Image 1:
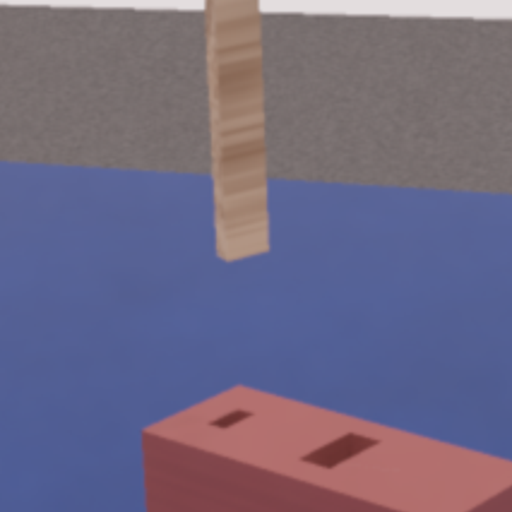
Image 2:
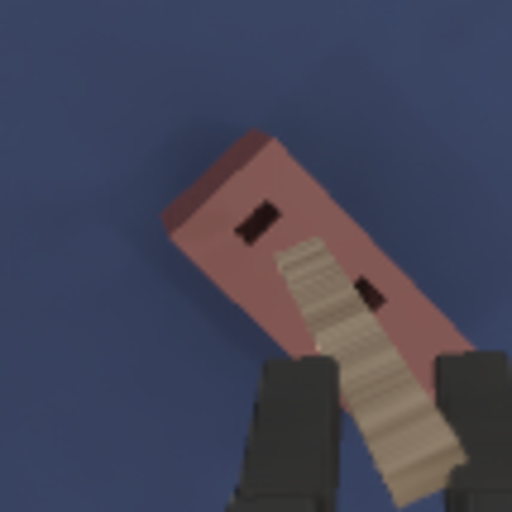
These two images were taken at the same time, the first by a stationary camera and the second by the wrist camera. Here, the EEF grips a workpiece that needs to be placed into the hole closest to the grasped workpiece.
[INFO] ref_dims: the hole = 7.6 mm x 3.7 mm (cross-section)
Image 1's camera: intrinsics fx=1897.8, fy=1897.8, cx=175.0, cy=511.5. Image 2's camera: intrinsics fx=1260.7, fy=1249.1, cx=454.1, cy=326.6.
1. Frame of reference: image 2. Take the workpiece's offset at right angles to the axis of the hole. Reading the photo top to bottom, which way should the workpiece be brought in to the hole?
Toward the top
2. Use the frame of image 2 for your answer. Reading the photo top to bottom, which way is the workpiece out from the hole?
Toward the bottom
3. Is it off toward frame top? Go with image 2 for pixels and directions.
No
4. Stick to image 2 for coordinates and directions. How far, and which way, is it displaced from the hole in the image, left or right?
2.8 mm right
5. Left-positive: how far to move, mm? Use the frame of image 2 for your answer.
2.8 mm
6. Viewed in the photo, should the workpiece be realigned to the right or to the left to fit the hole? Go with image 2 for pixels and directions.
Left
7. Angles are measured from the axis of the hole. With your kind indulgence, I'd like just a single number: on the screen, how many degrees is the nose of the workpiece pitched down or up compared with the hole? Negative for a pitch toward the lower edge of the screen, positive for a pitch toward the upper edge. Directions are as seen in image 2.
+5°
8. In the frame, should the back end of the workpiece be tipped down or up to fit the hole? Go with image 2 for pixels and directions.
up
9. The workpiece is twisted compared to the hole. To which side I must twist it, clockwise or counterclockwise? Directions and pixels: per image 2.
Counterclockwise
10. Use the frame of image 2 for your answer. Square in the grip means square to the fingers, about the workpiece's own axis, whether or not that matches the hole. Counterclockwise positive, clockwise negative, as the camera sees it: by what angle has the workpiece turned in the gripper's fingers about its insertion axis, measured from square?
20°
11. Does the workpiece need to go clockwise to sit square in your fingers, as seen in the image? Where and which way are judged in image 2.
Yes
